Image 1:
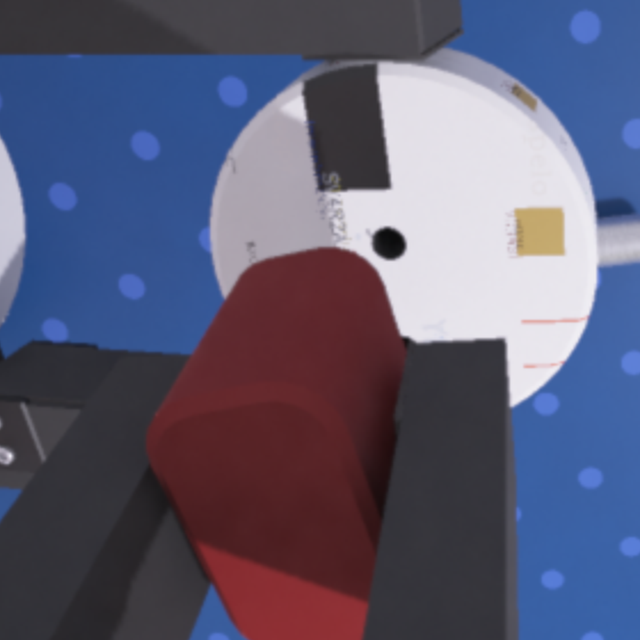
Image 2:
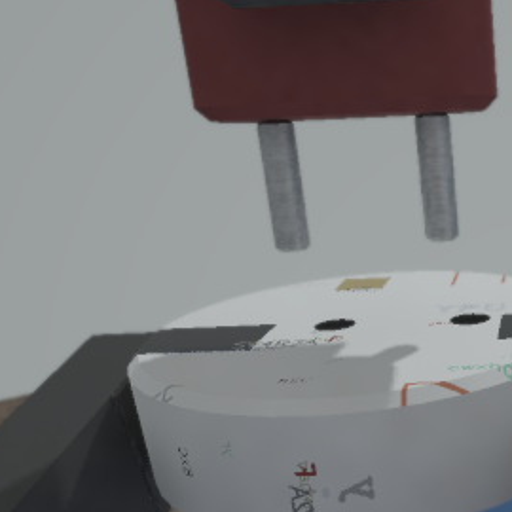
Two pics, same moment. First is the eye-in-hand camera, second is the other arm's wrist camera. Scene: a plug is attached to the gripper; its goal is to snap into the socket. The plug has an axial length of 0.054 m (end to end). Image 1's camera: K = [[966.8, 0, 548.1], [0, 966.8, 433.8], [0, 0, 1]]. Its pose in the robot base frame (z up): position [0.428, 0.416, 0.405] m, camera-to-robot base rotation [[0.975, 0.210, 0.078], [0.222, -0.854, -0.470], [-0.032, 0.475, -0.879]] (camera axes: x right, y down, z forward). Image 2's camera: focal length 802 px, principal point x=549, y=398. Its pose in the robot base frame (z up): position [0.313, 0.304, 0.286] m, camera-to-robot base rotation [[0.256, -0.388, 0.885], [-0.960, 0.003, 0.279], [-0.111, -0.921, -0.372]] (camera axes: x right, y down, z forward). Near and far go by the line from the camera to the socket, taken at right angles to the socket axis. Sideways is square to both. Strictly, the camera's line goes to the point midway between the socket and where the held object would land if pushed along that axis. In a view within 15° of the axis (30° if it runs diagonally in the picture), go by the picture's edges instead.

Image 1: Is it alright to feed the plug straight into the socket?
No. Tilt the plug's tail end 3° to the left and 2° away from the viewer, pivoting on its tip. Roll it 9° clockwise, as seen from its tail end. Move the plug 5.0 mm to the right. Then guide it straight in.

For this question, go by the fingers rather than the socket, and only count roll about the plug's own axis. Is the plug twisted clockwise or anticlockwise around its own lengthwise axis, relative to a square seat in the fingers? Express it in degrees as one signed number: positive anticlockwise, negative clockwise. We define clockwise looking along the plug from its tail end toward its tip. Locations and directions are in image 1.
9
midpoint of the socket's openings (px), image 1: x=396, y=298
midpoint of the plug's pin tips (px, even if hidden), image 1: x=352, y=318
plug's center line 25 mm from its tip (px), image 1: x=326, y=399
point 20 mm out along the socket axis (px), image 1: x=374, y=355
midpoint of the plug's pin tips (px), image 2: x=369, y=244
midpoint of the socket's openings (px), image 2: x=402, y=321
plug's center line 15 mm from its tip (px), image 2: x=354, y=122
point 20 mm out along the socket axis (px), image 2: x=385, y=174
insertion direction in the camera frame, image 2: [0.04, 0.93, 0.37]
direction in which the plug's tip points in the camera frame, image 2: [0.05, 0.95, 0.31]
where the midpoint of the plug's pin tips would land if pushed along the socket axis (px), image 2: x=380, y=332
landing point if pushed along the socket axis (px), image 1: x=367, y=286
